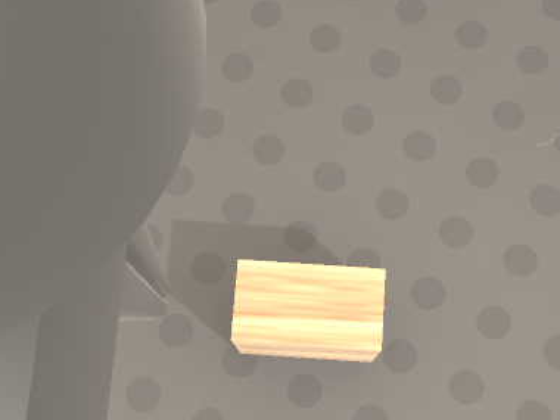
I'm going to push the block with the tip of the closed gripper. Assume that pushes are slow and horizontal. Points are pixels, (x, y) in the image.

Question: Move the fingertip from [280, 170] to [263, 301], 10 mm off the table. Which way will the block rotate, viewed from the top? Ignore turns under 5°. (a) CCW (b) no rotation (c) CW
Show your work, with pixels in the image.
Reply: In the image, it goes mostly down.
The center of mass is at [308, 313].
The push's line passes left of the center of mass.
Pushing down, left of the center of mass, turns it counterclockwise.
Answer: a
